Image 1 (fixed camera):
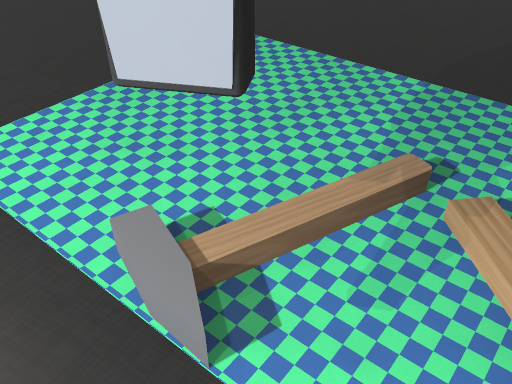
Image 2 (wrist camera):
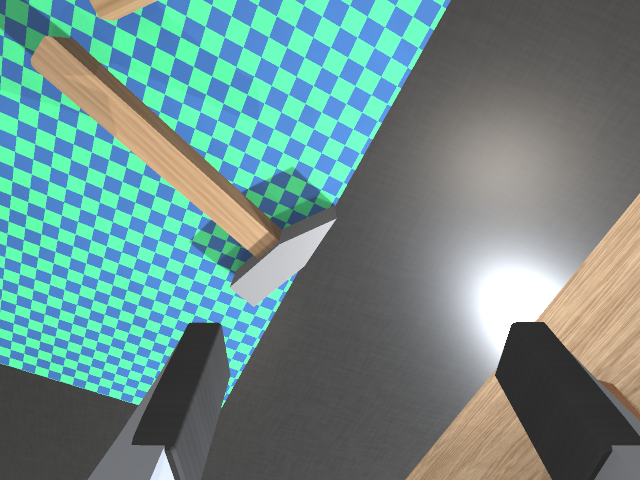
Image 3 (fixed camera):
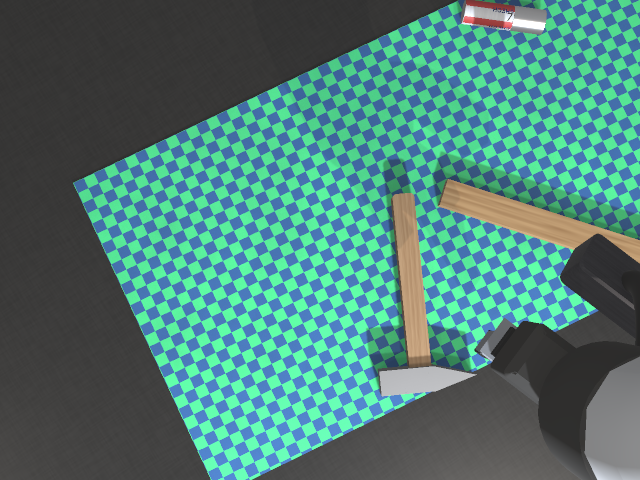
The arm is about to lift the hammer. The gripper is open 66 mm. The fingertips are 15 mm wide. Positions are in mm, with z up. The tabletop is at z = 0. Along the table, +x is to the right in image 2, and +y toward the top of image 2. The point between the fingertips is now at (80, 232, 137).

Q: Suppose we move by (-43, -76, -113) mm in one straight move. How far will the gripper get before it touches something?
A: All the way

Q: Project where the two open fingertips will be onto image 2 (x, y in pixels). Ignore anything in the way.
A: (217, 306) and (321, 306)

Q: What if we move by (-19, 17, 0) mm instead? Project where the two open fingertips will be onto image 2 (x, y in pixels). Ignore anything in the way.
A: (130, 291) and (433, 291)
